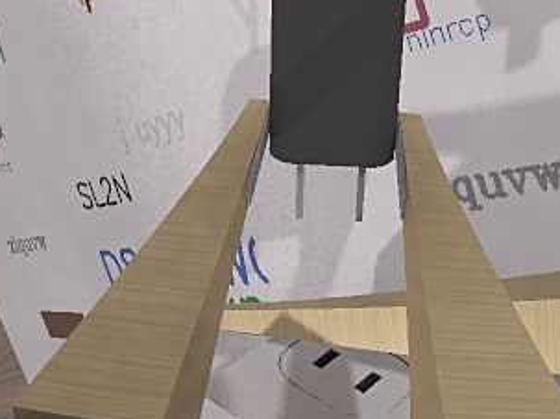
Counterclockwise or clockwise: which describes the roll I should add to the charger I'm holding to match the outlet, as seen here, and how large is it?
Clockwise, 36°.
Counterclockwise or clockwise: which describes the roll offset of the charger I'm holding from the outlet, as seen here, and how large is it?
Counterclockwise, 36°.
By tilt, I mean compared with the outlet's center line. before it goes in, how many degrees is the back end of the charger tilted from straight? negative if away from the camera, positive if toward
-2°
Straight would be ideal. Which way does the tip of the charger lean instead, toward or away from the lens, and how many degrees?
Toward the lens, 2°
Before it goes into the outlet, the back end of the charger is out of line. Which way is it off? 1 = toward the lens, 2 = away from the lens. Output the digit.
2
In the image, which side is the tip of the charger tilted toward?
Right
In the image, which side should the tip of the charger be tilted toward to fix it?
Left
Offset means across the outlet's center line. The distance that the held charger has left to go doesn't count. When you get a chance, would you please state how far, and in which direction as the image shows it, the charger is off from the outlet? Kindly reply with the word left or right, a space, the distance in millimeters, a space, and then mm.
left 7.8 mm
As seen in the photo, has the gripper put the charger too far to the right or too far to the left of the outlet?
It has put it too far to the left.
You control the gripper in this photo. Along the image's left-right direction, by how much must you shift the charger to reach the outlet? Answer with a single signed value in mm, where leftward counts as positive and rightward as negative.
-7.8 mm
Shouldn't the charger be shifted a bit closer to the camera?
Yes
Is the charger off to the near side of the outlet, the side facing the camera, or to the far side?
far
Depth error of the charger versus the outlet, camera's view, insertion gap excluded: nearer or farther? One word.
farther
